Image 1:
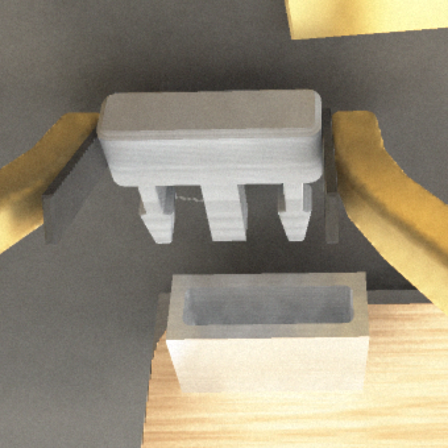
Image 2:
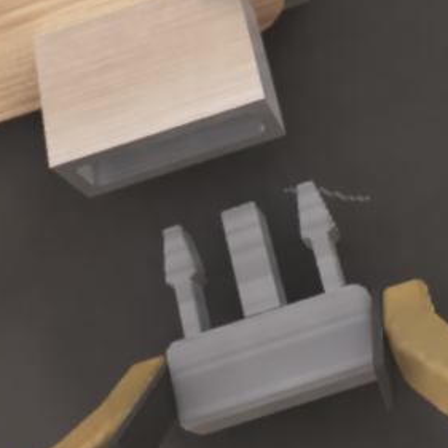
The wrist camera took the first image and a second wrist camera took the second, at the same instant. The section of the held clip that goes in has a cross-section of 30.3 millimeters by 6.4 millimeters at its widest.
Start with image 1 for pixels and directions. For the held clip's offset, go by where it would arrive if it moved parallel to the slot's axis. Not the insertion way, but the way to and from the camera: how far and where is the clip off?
11.8 mm too far from the camera

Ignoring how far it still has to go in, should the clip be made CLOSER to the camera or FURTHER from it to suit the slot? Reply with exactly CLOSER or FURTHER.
CLOSER

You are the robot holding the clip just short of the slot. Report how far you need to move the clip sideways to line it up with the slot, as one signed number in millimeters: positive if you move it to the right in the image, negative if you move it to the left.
+5.3 mm
